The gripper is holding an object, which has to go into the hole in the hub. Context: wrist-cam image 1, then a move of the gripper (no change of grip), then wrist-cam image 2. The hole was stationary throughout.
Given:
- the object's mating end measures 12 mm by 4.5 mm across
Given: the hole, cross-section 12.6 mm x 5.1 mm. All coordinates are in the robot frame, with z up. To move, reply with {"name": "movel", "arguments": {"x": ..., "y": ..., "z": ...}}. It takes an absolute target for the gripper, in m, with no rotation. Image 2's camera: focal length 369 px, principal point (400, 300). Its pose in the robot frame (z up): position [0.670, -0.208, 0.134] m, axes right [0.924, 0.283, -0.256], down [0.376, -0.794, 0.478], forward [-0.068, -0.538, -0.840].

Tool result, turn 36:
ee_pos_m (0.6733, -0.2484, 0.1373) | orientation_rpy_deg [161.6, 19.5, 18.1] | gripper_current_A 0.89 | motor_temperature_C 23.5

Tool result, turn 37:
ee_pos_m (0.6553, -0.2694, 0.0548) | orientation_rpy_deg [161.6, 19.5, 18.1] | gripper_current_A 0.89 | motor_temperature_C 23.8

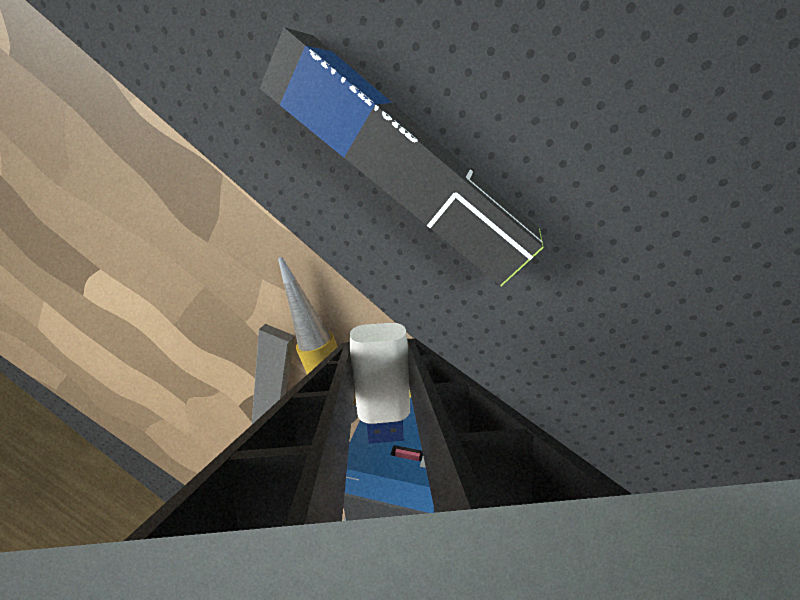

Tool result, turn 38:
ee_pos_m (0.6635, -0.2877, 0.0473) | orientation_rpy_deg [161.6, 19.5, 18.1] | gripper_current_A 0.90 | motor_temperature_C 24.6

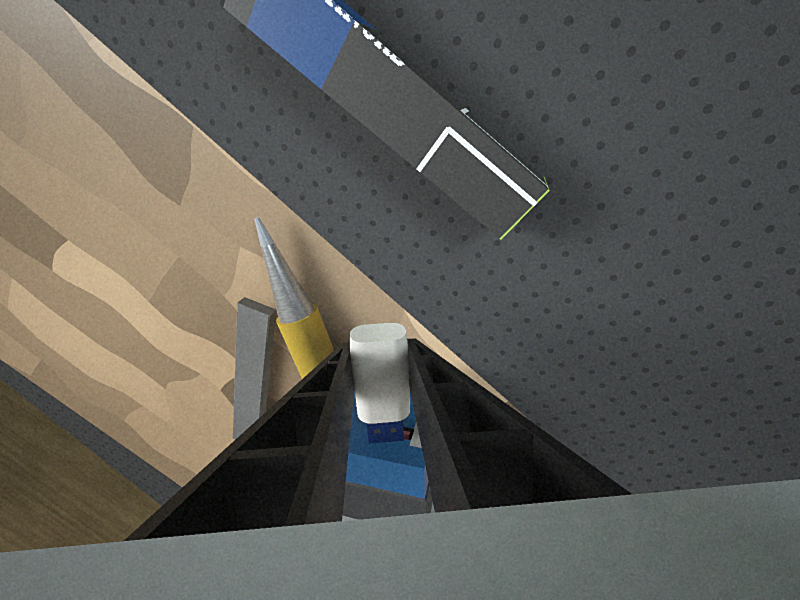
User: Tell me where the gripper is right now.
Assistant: (0.6635, -0.2877, 0.0473)

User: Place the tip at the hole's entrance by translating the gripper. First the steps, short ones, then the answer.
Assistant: Now at (0.6635, -0.2877, 0.0473)
Move by (0.0024, 0.0006, -0.0034)
x: 0.6635 + 0.0024 = 0.6659
y: -0.2877 + 0.0006 = -0.2871
z: 0.0473 - 0.0034 = 0.0439
=> {"name": "movel", "arguments": {"x": 0.6659, "y": -0.2871, "z": 0.0439}}

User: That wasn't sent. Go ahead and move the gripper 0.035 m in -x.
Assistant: {"name": "movel", "arguments": {"x": 0.6285, "y": -0.2877, "z": 0.0473}}
